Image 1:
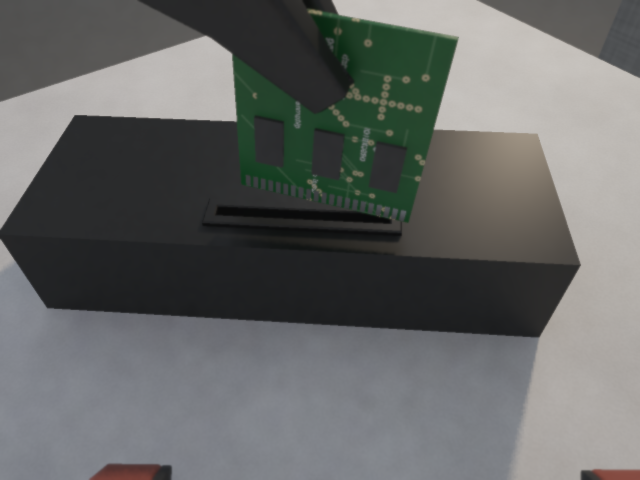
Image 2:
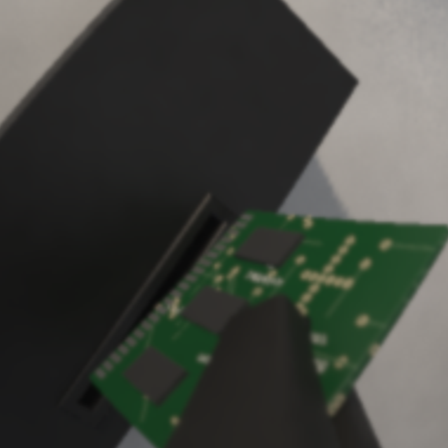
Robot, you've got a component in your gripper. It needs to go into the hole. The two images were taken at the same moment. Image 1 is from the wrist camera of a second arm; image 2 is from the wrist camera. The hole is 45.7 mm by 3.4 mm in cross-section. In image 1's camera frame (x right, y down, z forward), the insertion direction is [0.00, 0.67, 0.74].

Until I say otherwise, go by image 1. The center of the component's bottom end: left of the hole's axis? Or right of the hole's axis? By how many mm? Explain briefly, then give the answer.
Leading end at (323, 201), hole at (302, 214)
Gap along the axis ≈ 4.2 mm
Pushed straight in, it lands at (323, 213)
Its miss has a component of 21.2 px right
Scale that way ≈ 3.84 px/mm
Offset = 21.2 / 3.84 = 5.5 mm
Answer: Right, 5.5 mm

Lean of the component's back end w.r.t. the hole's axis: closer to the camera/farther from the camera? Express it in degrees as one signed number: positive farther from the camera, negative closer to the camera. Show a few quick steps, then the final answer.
If it were straight, the component would be seen about 46° from end-on
It's seen about 45° from end-on
Its back end leans 46 - 45 = 1° closer to the camera, so its leading end points farther from the camera
Answer: -1

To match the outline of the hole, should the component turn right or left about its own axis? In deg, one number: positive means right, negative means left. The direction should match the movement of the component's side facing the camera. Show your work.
Across its leading end, its midline runs from (243, 183) to (407, 221)
Matched to the hole, that would run from (239, 193) to (408, 209)
So it's rolled about 11° left
Answer: 11
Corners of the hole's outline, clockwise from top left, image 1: (217, 205), (390, 213), (390, 223), (214, 214)
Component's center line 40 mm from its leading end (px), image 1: (336, 58)
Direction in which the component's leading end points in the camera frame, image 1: [-0.06, 0.65, 0.76]
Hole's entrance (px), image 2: (152, 314)
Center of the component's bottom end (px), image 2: (173, 294)
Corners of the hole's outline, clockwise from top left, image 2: (212, 213), (224, 223), (93, 411), (78, 403)
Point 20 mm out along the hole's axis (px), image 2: (195, 348)
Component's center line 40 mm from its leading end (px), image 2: (312, 352)
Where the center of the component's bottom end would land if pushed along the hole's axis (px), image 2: (165, 289)
